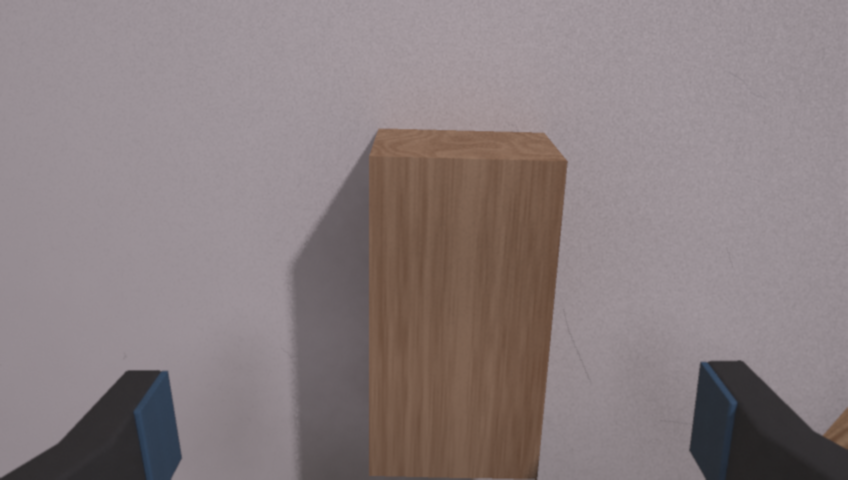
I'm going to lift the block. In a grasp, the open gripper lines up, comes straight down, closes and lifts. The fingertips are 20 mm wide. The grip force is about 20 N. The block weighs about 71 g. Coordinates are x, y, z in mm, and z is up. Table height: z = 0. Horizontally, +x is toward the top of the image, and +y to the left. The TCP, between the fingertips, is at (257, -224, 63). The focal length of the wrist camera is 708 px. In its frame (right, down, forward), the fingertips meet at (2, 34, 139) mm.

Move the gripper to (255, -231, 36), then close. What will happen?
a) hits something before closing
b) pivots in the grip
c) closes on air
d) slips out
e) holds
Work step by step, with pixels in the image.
Open fingertips: (242, 355) and (677, 348)
Their height above the table: 36 mm
Way in: clear.
Between the pads: nothing. They close 3 mm short of it.
Answer: c

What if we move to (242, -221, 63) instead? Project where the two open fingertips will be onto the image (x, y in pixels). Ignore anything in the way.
(168, 479) and (667, 472)

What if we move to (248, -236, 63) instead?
(236, 455) and (743, 447)
